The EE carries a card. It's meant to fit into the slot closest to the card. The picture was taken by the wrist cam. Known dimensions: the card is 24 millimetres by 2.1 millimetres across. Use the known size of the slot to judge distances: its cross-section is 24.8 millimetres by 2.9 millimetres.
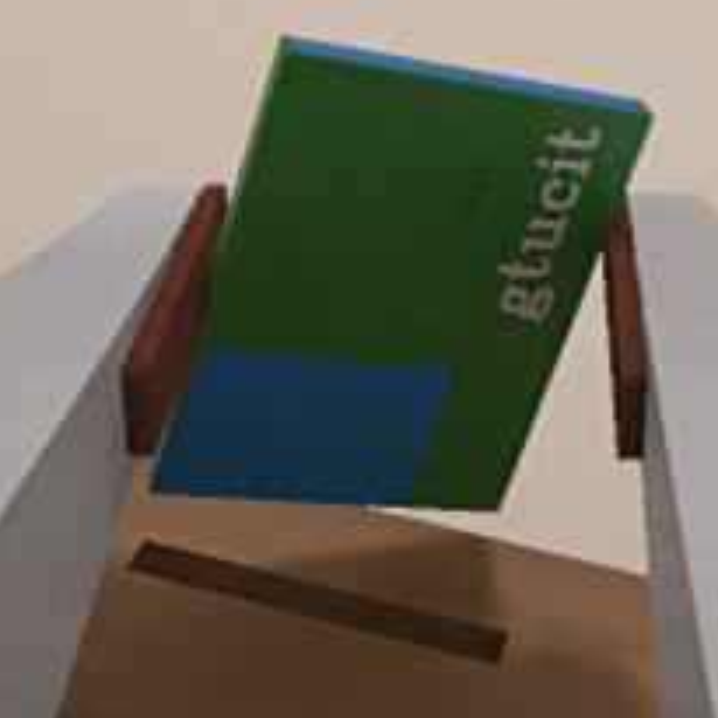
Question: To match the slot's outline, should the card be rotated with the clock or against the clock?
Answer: with
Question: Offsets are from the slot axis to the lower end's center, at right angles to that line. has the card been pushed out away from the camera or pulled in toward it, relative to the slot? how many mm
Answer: pushed out away from the camera, 4.9 mm
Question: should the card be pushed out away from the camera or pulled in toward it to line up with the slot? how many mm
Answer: pulled in toward the camera, 4.9 mm
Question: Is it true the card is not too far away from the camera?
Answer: No
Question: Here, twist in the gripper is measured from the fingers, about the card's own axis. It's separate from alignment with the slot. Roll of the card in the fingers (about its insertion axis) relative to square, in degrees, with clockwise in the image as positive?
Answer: -17°
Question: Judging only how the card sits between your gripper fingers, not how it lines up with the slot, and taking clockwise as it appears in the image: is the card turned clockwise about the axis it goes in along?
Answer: No
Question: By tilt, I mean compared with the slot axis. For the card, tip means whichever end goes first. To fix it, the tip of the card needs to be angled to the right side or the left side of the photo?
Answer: It needs to be angled to the right side.
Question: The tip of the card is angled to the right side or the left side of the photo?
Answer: It is angled to the left side.
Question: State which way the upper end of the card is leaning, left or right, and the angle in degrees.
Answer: Right, 10 degrees
